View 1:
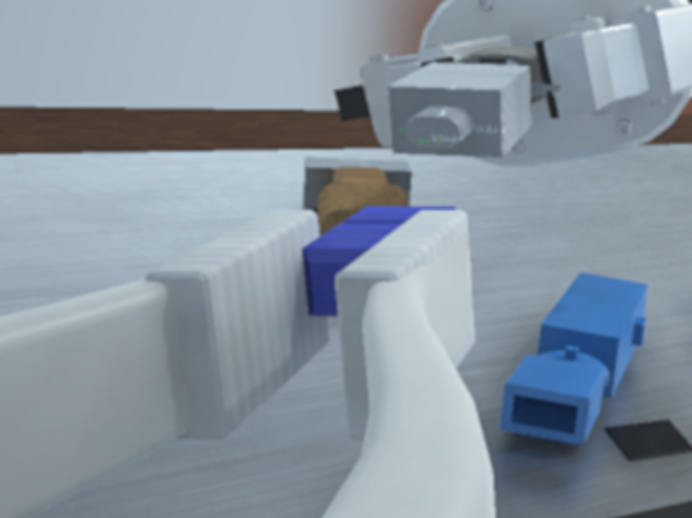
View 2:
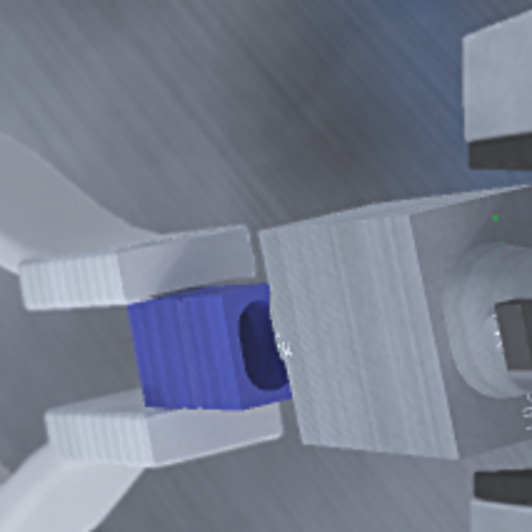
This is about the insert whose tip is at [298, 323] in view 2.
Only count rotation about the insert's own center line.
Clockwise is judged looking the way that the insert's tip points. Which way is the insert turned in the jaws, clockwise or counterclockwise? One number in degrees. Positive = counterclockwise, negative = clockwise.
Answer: +12
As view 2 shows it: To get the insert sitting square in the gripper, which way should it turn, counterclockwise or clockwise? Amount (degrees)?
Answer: 12° clockwise
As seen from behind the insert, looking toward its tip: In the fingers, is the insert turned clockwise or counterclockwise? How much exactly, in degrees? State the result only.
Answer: 12° counterclockwise
